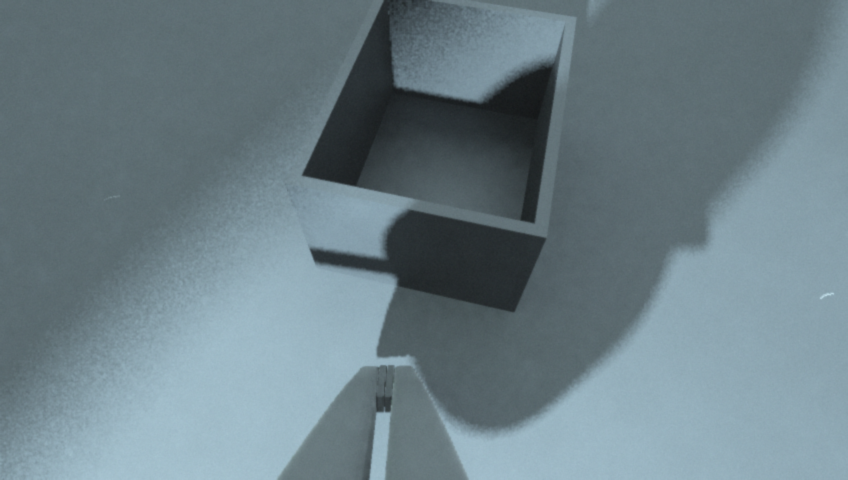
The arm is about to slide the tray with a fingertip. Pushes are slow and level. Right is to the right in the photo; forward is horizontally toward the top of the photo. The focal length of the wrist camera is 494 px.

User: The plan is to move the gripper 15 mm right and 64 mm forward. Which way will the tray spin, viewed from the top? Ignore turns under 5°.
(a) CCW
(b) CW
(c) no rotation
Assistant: c
